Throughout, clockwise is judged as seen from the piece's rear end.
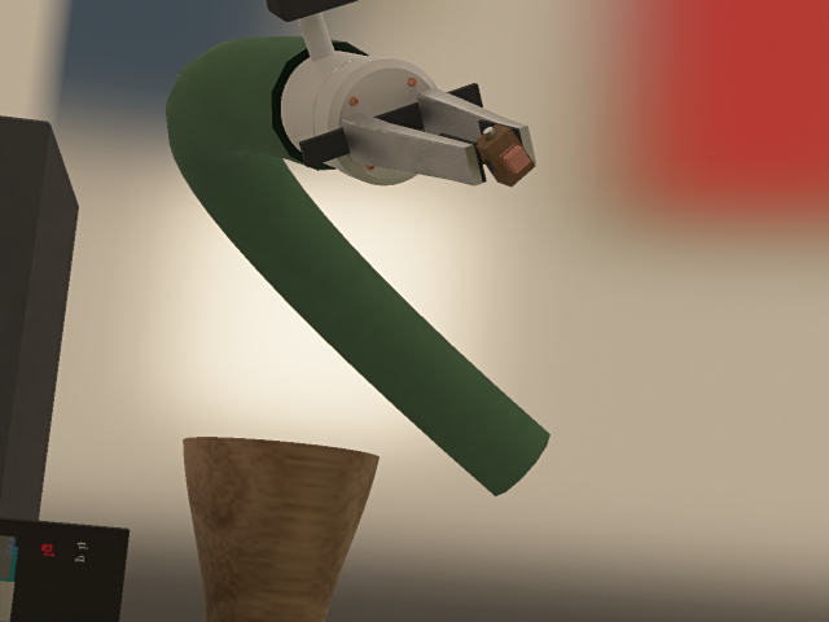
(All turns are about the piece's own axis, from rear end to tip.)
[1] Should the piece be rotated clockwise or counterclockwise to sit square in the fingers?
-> Counterclockwise

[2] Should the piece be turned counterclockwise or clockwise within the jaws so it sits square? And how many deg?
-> 22° counterclockwise
